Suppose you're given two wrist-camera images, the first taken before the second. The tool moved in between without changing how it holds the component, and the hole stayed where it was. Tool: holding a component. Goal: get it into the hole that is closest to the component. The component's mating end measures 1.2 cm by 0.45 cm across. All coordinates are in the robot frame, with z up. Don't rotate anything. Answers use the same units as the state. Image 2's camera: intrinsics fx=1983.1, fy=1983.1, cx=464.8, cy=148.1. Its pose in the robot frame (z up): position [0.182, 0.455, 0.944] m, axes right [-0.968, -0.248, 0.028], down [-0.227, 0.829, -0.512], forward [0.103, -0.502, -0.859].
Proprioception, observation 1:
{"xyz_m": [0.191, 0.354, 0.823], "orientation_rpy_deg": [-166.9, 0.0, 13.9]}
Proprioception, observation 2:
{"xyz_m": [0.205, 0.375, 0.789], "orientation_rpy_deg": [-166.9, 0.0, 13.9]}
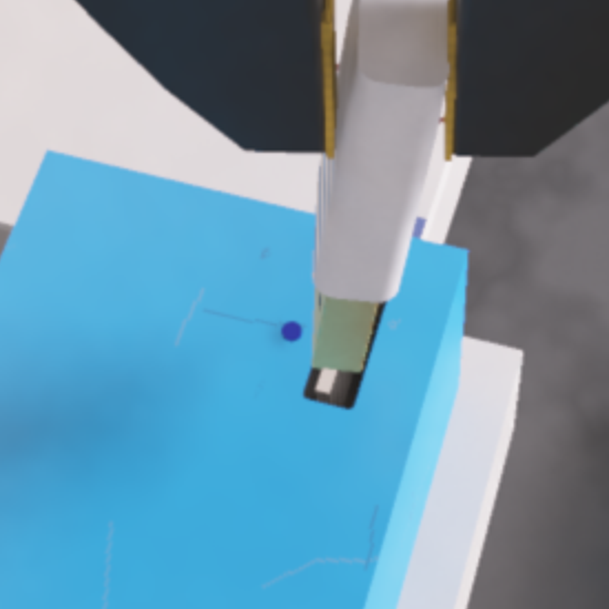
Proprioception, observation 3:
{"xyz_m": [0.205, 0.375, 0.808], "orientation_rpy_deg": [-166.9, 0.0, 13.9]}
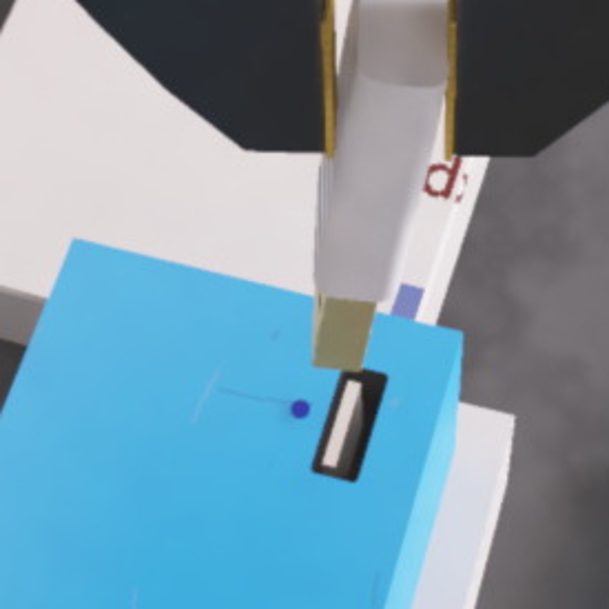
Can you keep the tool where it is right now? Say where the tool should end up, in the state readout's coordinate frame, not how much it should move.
[0.205, 0.375, 0.808]
